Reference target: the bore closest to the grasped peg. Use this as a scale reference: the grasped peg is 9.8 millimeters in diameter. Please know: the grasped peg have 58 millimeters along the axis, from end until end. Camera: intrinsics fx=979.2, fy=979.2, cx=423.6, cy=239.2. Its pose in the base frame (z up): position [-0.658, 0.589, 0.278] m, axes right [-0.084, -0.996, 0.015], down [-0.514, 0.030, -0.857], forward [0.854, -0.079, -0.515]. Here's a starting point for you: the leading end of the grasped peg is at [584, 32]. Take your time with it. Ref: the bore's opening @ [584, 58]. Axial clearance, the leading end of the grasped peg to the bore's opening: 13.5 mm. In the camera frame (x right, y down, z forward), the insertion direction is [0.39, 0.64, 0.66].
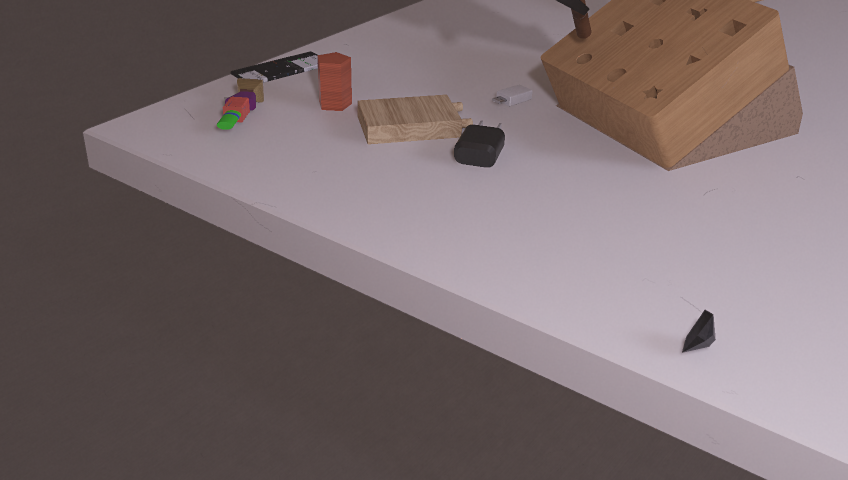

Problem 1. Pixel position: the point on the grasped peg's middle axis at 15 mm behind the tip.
[581, 19]
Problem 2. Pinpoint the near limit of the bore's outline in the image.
[585, 63]
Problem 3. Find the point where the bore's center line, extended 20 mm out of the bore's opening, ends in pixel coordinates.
[575, 35]
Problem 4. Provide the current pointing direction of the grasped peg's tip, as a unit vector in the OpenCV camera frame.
[0.27, 0.39, 0.88]
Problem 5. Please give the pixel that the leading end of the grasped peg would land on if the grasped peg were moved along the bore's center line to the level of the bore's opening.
[589, 48]
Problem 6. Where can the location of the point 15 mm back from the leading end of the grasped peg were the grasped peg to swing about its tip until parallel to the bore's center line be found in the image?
[577, 14]
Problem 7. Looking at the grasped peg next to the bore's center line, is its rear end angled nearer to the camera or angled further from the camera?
nearer
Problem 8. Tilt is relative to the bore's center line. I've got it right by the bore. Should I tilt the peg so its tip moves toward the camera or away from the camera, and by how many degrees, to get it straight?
Tip toward the camera, 20°
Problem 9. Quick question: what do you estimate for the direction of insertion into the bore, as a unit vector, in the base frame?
[0.20, -0.42, -0.88]
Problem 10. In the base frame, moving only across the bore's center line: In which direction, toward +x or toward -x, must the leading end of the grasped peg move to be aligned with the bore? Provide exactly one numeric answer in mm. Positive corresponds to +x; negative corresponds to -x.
-7.9
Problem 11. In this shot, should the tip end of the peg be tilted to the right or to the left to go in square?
It should be tilted to the right.
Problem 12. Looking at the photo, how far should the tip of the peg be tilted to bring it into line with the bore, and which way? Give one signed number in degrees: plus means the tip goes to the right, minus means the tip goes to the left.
4°
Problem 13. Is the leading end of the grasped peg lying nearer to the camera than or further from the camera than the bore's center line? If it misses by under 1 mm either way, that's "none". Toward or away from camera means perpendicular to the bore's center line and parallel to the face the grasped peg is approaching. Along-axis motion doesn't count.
further
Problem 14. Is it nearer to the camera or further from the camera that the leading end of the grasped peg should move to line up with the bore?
nearer
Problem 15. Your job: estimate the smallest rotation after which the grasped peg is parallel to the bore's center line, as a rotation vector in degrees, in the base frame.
[-2, 18, -9]
